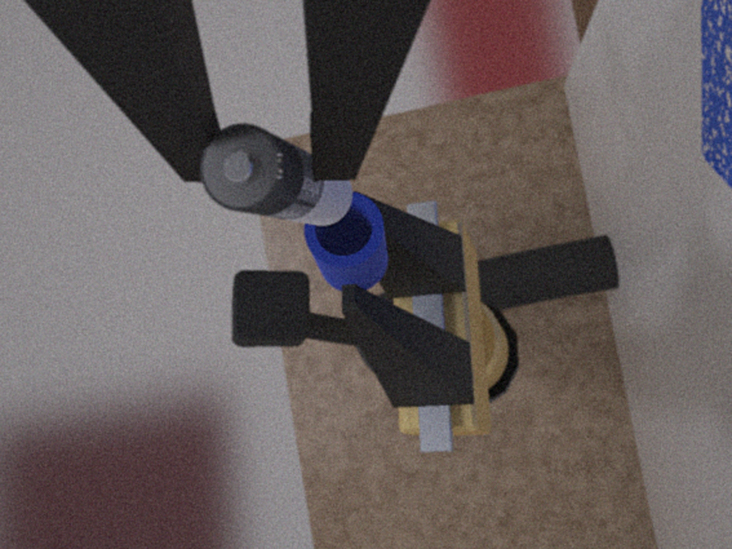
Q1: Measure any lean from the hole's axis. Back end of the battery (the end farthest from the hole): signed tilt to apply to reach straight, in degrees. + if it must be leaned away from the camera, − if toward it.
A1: 13°
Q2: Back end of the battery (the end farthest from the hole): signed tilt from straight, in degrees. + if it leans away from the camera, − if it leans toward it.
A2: -13°
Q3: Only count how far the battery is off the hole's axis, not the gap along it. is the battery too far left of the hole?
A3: yes
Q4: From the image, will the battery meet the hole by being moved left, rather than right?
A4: No
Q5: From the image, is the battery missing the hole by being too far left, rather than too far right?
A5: Yes
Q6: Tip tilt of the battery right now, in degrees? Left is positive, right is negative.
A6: -13°
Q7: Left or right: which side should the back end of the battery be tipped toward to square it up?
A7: Right
